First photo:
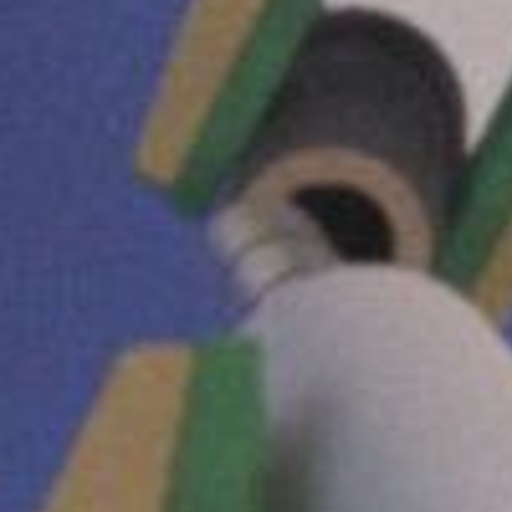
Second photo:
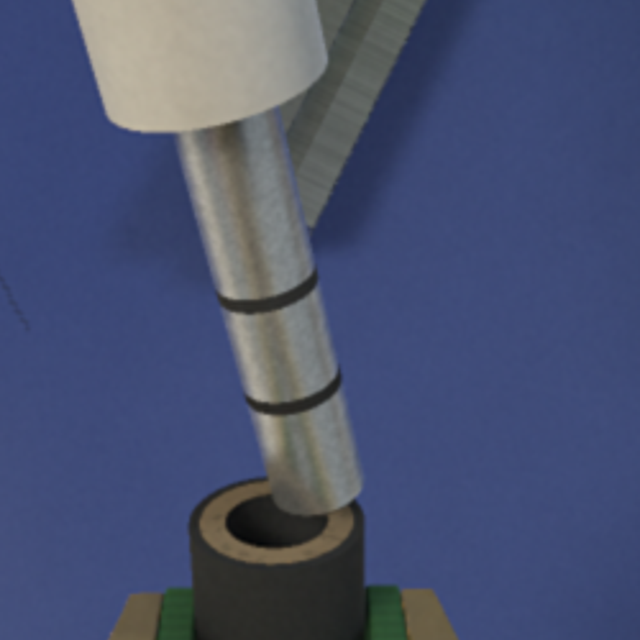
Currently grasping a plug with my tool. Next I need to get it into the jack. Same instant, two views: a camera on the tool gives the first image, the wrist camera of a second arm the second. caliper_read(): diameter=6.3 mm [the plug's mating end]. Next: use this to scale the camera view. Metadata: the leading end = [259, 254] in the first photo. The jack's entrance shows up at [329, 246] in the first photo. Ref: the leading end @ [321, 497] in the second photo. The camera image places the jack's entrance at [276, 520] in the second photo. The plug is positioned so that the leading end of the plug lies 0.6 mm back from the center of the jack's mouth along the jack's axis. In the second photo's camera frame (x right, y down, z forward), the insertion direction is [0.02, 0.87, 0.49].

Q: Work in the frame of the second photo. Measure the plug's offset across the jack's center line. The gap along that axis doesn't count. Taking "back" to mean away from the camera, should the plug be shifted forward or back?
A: forward

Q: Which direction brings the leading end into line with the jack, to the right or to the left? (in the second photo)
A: left

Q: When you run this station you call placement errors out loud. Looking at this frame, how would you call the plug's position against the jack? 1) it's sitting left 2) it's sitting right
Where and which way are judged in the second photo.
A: 2

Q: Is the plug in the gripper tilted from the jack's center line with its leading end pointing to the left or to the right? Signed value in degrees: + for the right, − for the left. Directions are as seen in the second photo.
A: 10.7

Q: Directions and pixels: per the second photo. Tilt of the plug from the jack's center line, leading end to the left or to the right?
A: right

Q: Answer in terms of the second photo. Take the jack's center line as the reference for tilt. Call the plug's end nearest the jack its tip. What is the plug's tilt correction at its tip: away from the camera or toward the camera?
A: The tip needs 4.8° toward the camera.

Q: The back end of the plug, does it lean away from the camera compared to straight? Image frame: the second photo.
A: No
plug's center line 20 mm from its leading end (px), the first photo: [322, 354]
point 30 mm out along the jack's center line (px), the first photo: [302, 401]
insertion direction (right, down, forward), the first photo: [-0.02, -0.17, 0.99]
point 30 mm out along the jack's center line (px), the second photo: [259, 77]
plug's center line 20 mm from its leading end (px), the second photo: [255, 237]
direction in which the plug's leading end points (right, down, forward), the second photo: [0.21, 0.81, 0.55]
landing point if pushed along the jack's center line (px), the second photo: [321, 504]
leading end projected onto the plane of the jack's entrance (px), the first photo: [260, 251]

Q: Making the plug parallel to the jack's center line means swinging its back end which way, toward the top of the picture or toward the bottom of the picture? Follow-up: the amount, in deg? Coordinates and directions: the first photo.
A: up, 0.8 deg

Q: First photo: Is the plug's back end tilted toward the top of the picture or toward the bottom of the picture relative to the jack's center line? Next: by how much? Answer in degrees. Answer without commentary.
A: down, 0.8 deg
